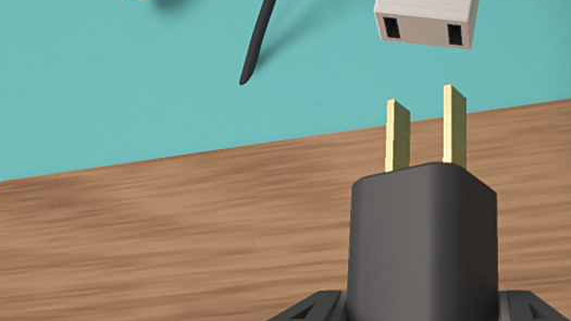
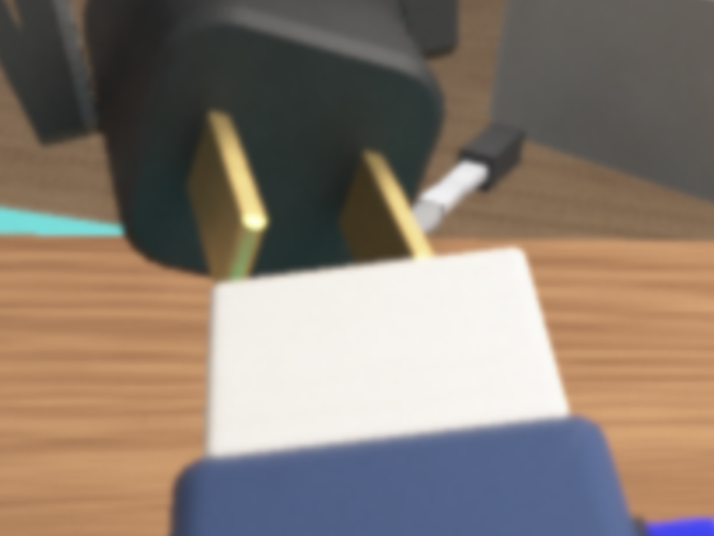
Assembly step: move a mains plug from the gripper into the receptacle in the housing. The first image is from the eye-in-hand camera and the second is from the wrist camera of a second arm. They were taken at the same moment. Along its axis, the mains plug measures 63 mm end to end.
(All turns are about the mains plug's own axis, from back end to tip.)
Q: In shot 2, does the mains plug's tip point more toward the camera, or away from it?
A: toward

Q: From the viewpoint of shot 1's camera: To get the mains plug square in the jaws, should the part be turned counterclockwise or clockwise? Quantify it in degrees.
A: clockwise, 28°

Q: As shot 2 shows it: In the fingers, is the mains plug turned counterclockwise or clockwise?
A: clockwise

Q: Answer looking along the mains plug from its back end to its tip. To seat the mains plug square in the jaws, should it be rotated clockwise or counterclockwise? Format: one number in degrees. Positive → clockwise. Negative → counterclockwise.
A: 28

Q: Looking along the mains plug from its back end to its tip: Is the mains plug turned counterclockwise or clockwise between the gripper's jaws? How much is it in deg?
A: counterclockwise, 28°
